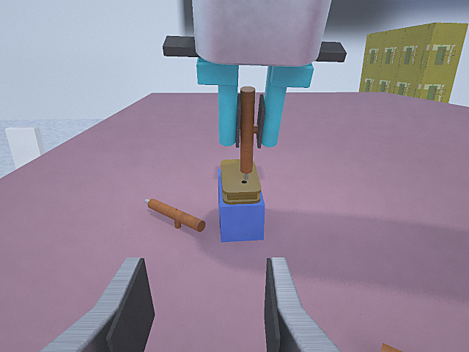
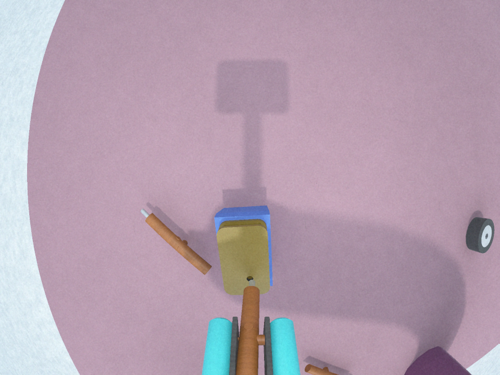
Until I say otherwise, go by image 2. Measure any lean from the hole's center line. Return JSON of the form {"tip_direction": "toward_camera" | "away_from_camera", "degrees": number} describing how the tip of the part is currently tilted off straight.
{"tip_direction": "toward_camera", "degrees": 6}
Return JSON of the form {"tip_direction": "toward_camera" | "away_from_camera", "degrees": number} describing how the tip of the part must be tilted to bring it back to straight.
{"tip_direction": "away_from_camera", "degrees": 6}
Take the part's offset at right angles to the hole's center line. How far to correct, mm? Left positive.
1.4 mm
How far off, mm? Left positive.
-1.4 mm
